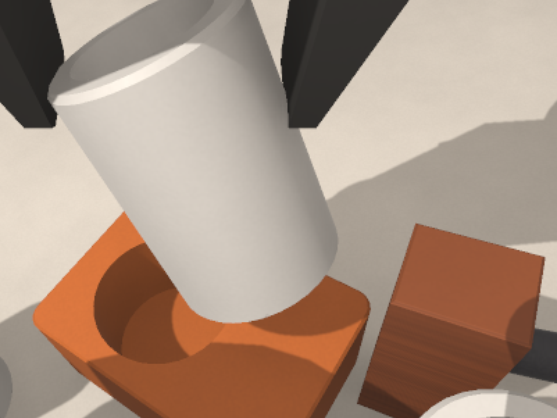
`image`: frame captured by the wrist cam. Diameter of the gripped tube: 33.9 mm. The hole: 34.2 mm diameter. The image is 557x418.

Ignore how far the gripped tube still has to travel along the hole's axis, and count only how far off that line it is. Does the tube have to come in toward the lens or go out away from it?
out

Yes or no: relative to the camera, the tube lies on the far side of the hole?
No

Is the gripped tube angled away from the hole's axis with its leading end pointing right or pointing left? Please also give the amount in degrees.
Right, 14°

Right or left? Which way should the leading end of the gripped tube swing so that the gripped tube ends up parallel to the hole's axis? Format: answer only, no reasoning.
Left

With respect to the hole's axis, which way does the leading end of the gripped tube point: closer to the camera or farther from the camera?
Closer

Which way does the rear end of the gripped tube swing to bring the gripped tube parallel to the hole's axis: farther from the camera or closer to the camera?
Closer

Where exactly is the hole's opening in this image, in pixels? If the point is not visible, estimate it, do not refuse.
(162, 295)

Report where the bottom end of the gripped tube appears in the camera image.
(255, 256)

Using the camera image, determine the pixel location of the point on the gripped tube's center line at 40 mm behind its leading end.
(166, 84)

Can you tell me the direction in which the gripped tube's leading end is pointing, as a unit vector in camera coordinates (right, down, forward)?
[0.42, 0.70, 0.58]

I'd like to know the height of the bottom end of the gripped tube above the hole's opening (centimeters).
1.76 cm

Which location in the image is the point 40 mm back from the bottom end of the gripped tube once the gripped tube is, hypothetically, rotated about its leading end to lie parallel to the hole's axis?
(240, 102)

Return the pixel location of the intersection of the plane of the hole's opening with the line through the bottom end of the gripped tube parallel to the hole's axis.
(259, 297)
